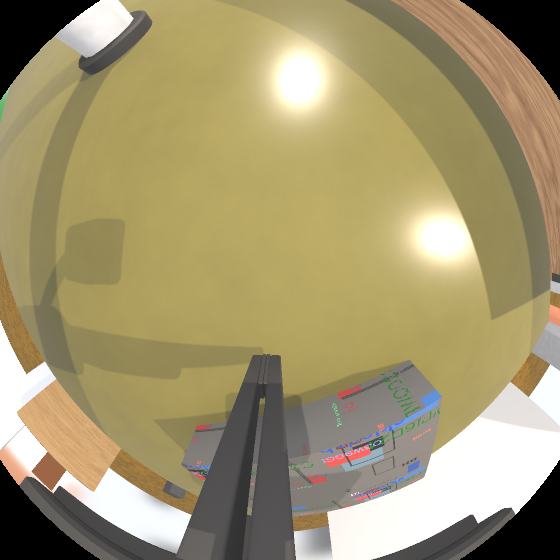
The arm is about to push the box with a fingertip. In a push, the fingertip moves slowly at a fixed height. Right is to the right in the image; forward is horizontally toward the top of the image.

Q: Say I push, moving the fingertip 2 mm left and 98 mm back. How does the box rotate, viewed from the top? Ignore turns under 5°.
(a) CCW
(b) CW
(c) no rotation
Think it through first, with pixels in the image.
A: The push goes from [267, 361] to [268, 449].
In the image, it goes mostly down.
The center of mass is at [328, 472]. Projected to the push's height, it's at [326, 461].
The push's line passes left of the center of mass.
Pushing down, left of the center of mass, turns it counterclockwise.
Answer: a

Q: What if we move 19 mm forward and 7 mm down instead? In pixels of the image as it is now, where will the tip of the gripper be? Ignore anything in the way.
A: [267, 326]

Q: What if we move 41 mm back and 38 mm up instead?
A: [265, 456]

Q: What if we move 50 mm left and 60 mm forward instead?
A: [172, 256]

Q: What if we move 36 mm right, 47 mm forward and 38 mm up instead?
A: [364, 305]

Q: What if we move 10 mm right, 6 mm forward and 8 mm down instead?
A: [284, 346]
